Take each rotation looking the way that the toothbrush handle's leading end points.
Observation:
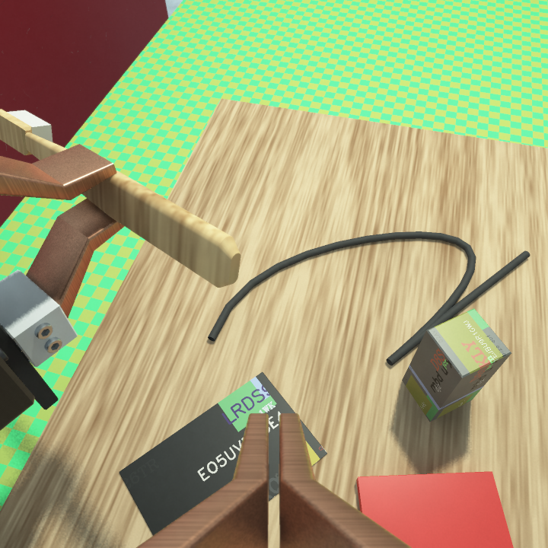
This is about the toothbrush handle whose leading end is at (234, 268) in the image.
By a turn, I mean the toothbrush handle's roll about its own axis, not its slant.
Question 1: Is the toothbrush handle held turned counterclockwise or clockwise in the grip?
counterclockwise
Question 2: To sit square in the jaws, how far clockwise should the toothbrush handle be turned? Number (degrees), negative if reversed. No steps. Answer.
19
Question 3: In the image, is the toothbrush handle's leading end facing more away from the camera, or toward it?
toward
